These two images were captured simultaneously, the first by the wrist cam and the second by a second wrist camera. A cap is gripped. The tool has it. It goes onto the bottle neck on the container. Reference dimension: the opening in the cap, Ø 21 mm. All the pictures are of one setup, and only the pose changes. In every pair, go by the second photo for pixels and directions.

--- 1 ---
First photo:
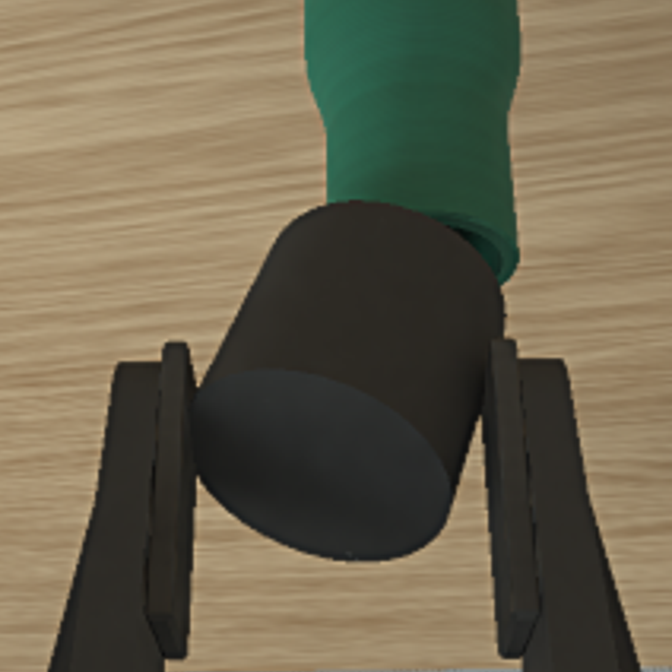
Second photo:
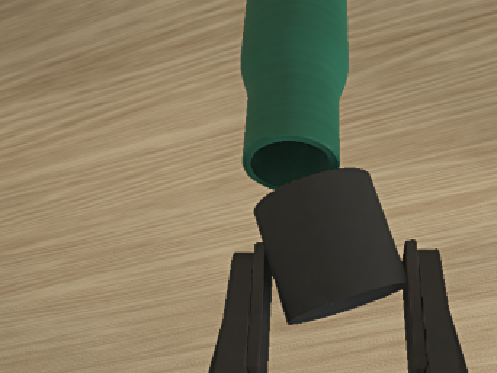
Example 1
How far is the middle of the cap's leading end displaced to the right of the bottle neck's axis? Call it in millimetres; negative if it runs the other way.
4
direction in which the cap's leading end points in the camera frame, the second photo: [-0.31, -0.92, 0.26]
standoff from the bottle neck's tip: 5 mm

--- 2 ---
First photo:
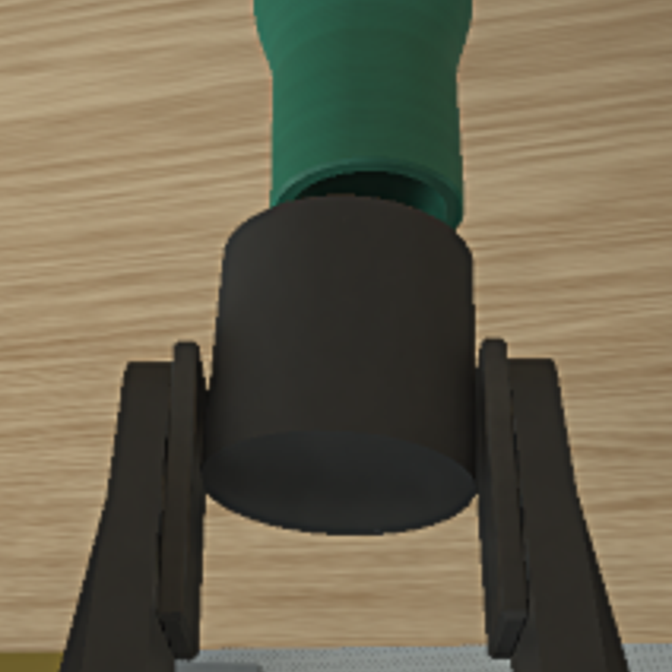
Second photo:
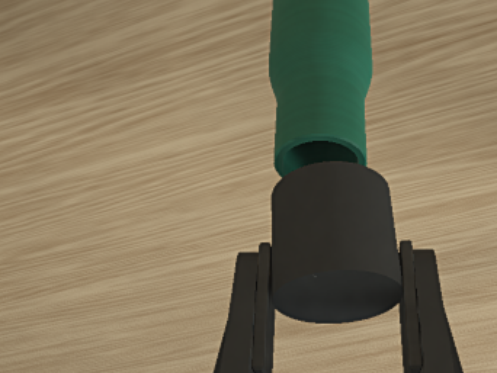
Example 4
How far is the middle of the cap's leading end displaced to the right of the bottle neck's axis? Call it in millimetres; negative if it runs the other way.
2
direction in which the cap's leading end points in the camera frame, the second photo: [-0.05, -0.84, 0.53]
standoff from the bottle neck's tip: 7 mm

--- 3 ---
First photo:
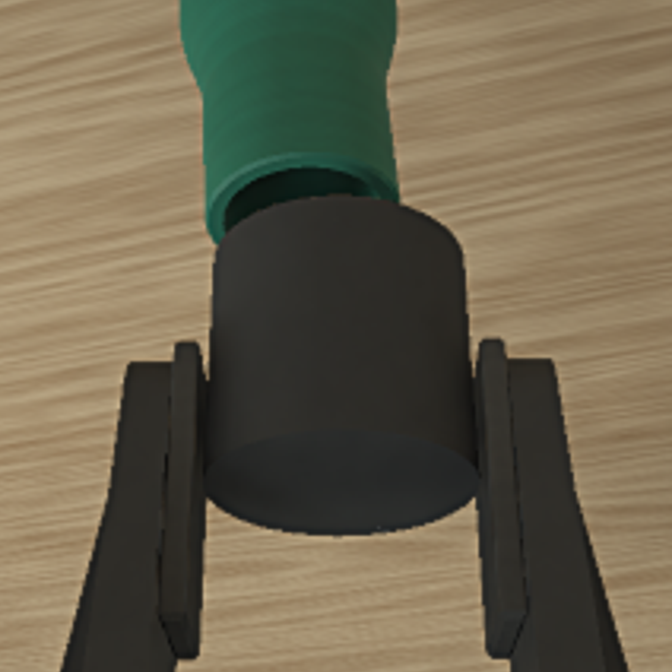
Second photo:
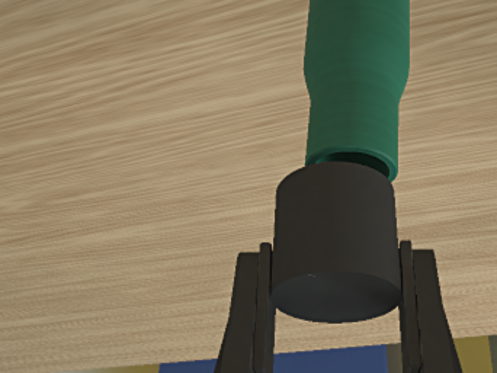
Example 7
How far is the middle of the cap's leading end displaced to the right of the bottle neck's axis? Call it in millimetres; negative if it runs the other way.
-3
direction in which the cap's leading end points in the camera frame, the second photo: [0.00, -0.85, 0.53]
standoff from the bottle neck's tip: 6 mm
